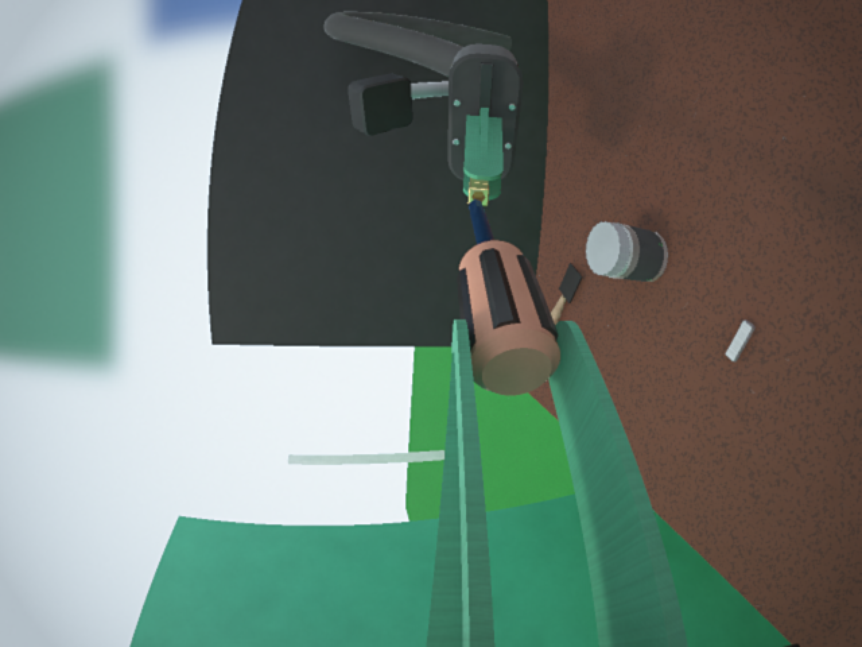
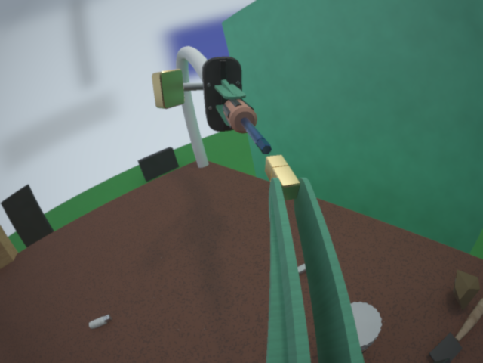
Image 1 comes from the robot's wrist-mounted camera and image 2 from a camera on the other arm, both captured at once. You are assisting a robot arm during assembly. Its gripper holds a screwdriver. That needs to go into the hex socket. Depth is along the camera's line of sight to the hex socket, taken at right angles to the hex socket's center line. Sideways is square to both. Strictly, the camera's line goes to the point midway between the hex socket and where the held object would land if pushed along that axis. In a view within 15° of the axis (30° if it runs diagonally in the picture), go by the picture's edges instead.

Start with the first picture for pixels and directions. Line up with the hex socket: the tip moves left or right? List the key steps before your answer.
Tip at [475, 205], hex socket at [478, 197]
Gap along the axis ≈ 11.7 mm
Pushed straight in, it lands at [475, 197]
Its miss has a component of 2.7 px left
Scale that way ≈ 1.96 px/mm
Offset = 2.7 / 1.96 = 1.4 mm
Answer: right
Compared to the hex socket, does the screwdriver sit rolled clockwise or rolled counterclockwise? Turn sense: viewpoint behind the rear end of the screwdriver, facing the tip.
clockwise
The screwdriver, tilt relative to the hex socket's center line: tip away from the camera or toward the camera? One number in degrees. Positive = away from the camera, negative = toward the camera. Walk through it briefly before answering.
Tip at [475, 205]
50 mm back along its center line: [489, 256]
If it were straight, that would be at [473, 254]
The difference has a component of 1.4 px away from the camera
At about 2.41 px/mm, that's 1.4 / 2.41 = 0.6 mm
Its rear end leans asin(0.6 / 50) = 1° that way, so its tip points toward the camera
Answer: -1
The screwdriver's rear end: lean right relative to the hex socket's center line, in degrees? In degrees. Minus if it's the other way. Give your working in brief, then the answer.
Tip at [475, 205]
50 mm back along its center line: [489, 256]
If it were straight, that would be at [473, 254]
The difference has a component of 16.2 px right
At about 2.75 px/mm, that's 16.2 / 2.75 = 5.9 mm
Its rear end leans asin(5.9 / 50) = 7° that way, so its tip points left
Answer: 7
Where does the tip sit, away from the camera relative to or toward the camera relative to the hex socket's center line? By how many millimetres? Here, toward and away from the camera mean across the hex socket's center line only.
0.1 mm away
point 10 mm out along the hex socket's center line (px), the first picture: [478, 203]
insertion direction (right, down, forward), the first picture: [0.12, -0.64, 0.76]
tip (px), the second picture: [266, 149]
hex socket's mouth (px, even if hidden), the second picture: [273, 163]
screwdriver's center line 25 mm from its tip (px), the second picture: [255, 134]
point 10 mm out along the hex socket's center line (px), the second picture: [267, 153]
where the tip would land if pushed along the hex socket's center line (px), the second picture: [273, 161]
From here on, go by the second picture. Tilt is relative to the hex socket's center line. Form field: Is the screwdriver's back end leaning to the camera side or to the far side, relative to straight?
The back end leans 6° to the far side.
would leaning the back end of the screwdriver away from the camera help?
no
